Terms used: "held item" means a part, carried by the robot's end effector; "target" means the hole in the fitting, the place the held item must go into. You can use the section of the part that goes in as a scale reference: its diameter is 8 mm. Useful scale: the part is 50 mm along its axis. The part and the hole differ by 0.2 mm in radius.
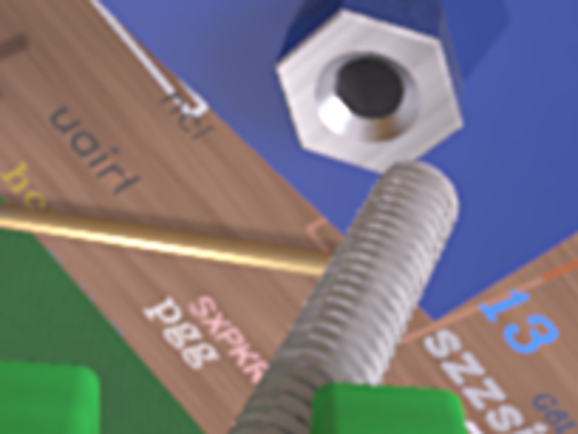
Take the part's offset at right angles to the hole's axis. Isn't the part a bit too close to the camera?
Yes
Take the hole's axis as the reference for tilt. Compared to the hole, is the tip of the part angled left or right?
Right.
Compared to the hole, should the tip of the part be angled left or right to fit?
Left.
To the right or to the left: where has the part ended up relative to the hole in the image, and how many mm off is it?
To the right, 6.5 mm
